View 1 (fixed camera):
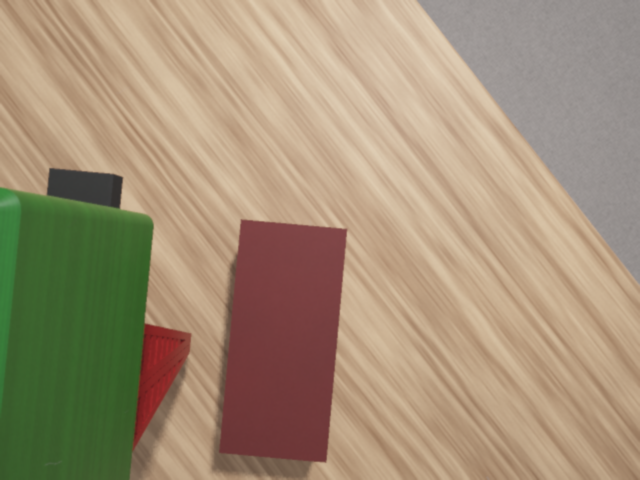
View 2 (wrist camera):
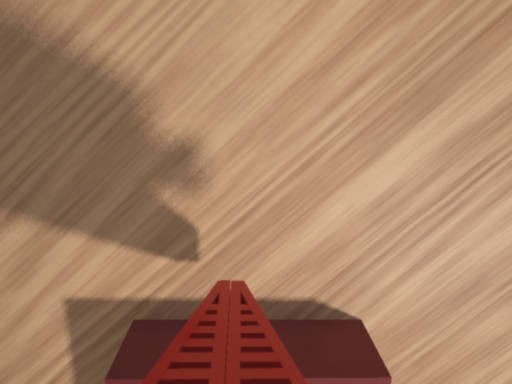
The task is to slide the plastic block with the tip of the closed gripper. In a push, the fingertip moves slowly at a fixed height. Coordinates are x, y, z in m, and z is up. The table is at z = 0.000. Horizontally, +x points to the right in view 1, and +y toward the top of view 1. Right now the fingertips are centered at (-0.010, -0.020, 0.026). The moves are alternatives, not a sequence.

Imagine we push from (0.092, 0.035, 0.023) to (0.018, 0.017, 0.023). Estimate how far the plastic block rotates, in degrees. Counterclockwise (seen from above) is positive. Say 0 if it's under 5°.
45

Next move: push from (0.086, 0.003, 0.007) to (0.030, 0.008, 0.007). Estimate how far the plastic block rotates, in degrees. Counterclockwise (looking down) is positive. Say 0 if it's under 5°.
37

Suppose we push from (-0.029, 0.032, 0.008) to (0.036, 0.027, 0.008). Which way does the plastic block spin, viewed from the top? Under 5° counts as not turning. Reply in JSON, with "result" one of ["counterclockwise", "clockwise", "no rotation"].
{"result": "clockwise"}

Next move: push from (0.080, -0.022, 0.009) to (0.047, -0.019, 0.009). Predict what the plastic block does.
It slides along with almost no turn.

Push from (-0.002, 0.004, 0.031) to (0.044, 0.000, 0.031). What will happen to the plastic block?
It slides, and turns clockwise by about 30° (seen from above).

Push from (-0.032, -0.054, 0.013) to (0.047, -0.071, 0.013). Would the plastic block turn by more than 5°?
Yes.

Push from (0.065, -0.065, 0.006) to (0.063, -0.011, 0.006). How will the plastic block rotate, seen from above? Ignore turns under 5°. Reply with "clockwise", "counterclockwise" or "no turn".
no turn

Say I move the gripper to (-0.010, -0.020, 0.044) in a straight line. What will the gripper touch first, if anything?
Nothing

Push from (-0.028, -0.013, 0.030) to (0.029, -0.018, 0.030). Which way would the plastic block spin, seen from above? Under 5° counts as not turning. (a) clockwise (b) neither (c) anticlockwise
b

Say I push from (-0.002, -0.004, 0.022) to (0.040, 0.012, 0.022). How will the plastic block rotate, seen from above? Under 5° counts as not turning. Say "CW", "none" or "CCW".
CW

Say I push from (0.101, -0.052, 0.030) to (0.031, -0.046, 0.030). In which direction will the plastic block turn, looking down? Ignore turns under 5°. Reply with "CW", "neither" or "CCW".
CW

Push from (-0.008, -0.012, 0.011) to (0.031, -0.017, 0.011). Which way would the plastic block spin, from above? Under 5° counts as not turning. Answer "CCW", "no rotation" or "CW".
no rotation

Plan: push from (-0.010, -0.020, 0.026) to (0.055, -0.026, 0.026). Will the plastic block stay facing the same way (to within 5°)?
No.
